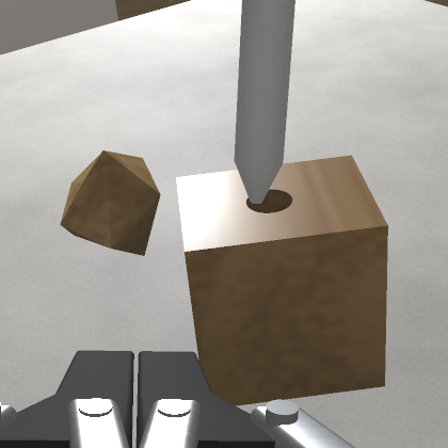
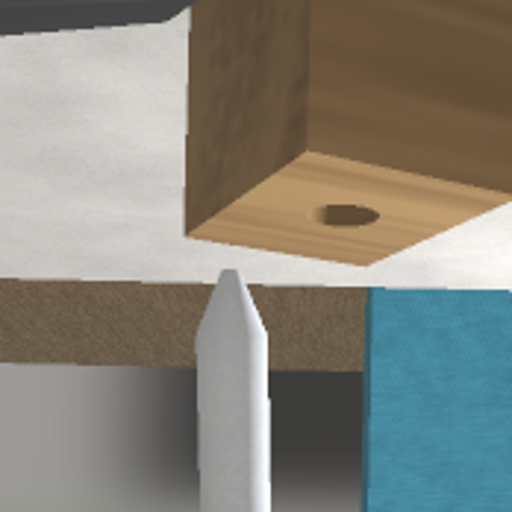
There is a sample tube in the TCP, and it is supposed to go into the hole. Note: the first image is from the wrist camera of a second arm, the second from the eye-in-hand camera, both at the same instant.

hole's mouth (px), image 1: [269, 200]
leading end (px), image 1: [256, 201]
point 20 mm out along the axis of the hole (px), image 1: [262, 106]
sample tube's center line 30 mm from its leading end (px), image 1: [267, 25]
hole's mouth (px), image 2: [343, 216]
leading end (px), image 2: [230, 270]
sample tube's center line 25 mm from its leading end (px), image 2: [235, 486]
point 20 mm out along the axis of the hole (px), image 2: [339, 373]
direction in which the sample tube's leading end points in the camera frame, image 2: [-0.01, -0.99, -0.13]
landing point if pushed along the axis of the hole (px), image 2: [232, 182]
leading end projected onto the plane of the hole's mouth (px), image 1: [259, 251]
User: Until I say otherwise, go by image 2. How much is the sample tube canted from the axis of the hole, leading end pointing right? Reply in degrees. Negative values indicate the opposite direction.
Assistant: -2
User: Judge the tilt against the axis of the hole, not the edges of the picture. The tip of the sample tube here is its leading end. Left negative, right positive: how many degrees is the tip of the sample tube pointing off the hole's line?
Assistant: -2°
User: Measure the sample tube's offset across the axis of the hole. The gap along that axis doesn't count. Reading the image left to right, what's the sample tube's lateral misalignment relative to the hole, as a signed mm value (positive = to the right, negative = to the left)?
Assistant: -13.3 mm
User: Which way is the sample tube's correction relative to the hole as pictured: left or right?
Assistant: Right
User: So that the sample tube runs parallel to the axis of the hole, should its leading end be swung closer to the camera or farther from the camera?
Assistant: farther
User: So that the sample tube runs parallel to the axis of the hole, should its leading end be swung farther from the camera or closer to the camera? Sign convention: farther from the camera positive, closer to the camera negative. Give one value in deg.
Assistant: +10
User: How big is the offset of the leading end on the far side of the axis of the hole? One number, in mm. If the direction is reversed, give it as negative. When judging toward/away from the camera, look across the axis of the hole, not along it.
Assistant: -11.0
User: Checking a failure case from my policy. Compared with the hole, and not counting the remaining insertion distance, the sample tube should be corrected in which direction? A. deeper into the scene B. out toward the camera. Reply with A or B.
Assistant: A
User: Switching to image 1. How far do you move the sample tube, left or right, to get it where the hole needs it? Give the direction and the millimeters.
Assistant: 2.4 mm right
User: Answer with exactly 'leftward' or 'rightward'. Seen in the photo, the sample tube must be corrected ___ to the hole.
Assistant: rightward
